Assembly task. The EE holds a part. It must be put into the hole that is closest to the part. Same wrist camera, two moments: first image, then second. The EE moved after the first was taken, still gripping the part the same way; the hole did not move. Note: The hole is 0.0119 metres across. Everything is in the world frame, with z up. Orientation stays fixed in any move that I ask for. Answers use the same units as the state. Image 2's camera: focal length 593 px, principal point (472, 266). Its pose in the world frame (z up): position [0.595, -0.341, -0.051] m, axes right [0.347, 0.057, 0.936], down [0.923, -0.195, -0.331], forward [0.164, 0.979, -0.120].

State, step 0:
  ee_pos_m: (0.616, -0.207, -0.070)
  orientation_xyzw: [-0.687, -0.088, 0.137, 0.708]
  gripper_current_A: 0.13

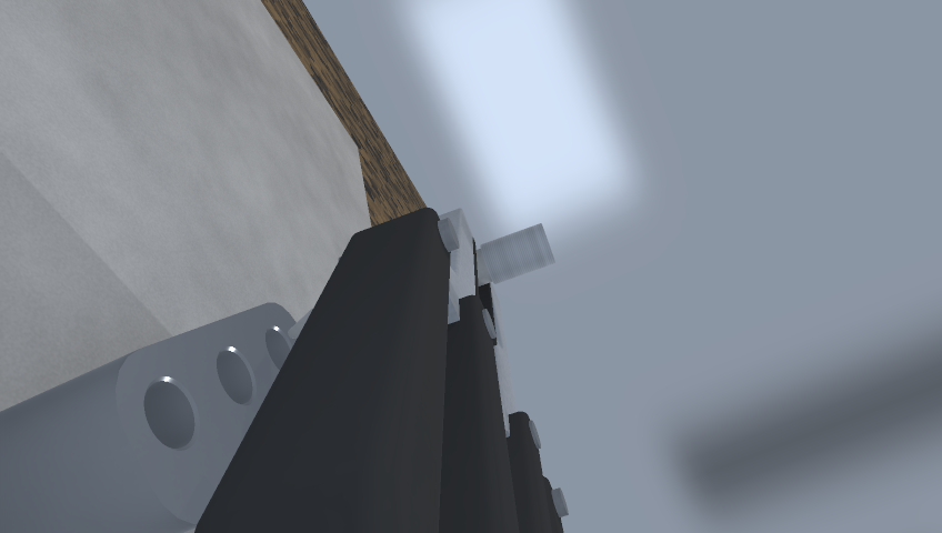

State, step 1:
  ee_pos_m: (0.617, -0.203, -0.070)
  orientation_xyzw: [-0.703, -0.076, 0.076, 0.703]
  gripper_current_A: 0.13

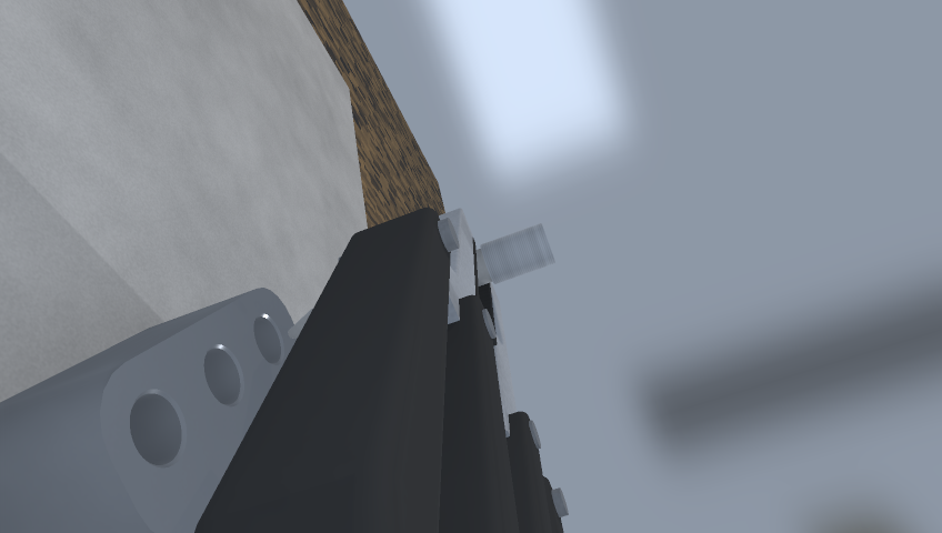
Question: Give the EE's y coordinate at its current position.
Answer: -0.203
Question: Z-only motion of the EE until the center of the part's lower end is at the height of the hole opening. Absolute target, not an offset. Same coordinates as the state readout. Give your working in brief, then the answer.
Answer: Now at (0.617, -0.203, -0.070)
Move by (0.000, 0.000, -0.005)
x: 0.617 + 0.000 = 0.617
y: -0.203 + 0.000 = -0.203
z: -0.070 - 0.005 = -0.075
So: (0.617, -0.203, -0.075)
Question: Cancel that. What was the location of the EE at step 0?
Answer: (0.616, -0.207, -0.070)
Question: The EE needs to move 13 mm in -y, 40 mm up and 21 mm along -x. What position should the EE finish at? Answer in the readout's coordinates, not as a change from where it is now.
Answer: (0.596, -0.216, -0.030)
